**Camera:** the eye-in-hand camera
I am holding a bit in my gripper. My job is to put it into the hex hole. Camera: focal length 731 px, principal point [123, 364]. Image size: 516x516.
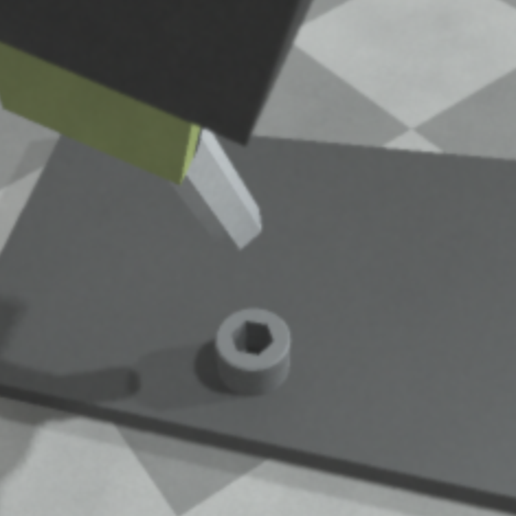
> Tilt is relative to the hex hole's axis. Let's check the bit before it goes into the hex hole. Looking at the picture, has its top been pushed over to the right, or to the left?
Left
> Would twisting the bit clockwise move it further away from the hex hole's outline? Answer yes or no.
Yes
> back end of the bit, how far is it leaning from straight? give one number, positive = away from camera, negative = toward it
-9°
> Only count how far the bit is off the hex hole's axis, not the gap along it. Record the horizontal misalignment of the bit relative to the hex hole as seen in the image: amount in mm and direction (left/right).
1.4 mm left
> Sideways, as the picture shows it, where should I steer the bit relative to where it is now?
Further right
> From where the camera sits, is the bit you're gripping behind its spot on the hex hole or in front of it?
In front
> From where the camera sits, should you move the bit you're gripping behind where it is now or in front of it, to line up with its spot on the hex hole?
Behind
